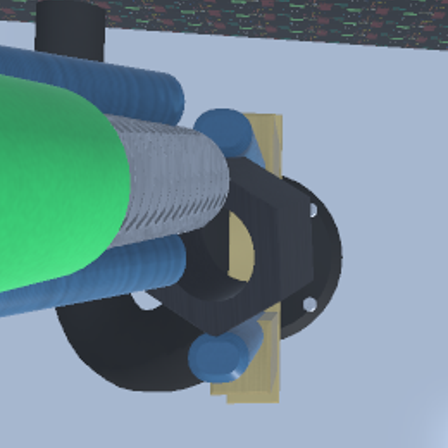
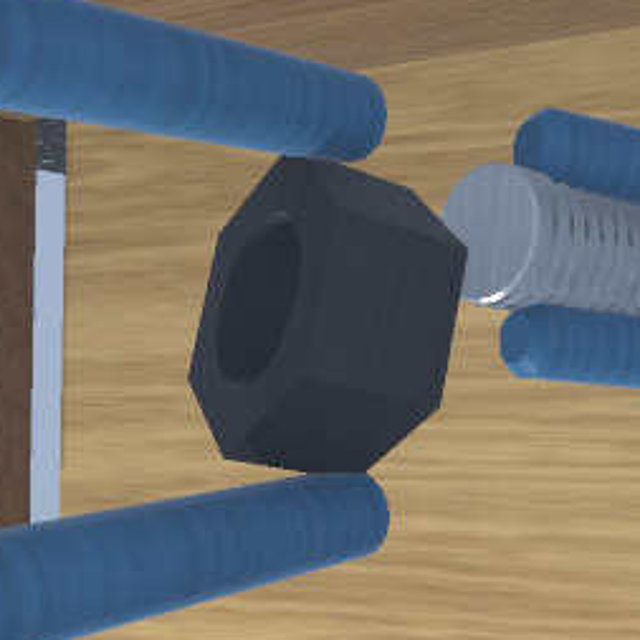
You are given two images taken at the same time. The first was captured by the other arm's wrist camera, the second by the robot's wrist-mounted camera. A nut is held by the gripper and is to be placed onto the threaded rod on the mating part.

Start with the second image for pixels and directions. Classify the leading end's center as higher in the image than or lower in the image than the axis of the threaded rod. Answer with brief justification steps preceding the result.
Leading end at (386, 332), threaded rod at (483, 232)
Gap along the axis ≈ 14.8 mm
Pushed straight on, it lands at (472, 344)
Its miss has a component of 112.4 px down in the image
Scale that way ≈ 7.5 px/mm
Offset = 112.4 / 7.5 = 15.0 mm
Answer: lower
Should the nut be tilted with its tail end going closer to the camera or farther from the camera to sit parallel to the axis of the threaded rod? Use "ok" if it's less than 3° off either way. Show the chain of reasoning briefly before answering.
If it were straight, the nut would be seen about 50° from end-on
It's seen about 62° from end-on
Its tail end leans 62 - 50 = 12° farther from the camera, so its leading end points closer to the camera
Answer: closer
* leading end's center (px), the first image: (208, 252)
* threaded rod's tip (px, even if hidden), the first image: (180, 179)
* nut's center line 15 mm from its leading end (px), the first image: (241, 238)
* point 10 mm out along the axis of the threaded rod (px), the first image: (197, 178)
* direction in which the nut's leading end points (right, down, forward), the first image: [-0.30, 0.16, -0.94]
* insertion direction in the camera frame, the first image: [-0.11, 0.04, -0.99]
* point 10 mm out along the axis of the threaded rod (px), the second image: (427, 218)
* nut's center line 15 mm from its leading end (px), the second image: (272, 303)
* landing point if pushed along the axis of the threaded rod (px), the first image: (183, 260)
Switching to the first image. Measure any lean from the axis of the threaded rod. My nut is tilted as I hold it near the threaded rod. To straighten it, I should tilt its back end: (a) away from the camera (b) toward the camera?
a
